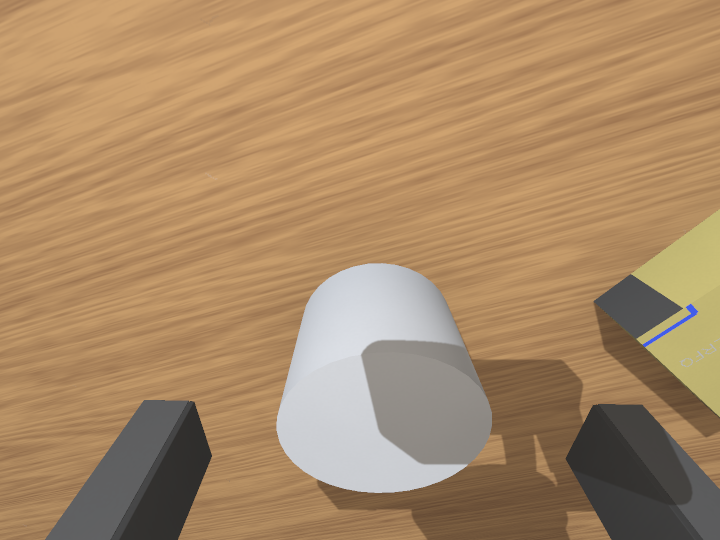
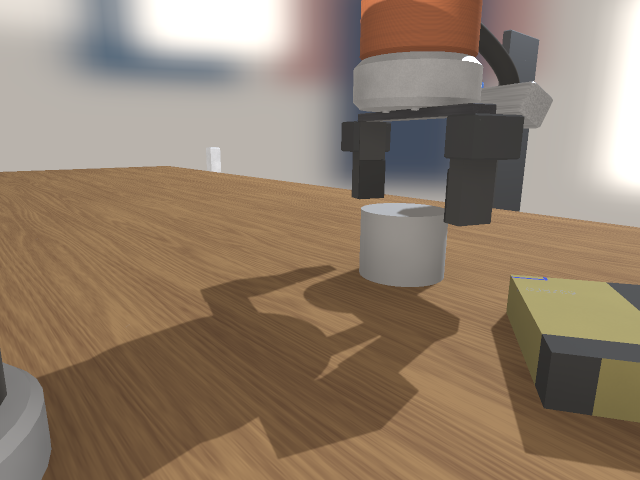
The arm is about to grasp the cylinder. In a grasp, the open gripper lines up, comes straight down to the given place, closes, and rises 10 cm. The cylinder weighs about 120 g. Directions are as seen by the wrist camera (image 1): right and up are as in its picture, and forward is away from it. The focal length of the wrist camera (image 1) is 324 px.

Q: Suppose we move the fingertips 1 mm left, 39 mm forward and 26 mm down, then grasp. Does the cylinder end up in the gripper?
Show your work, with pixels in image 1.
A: Open fingertips: [249, 447] and [509, 449]
Their height above the table: 26 mm
Way in: clear.
The fingers overlap it by 21 mm from their tips.
They only catch its edge, so the first finger pushes it aside.
Answer: No
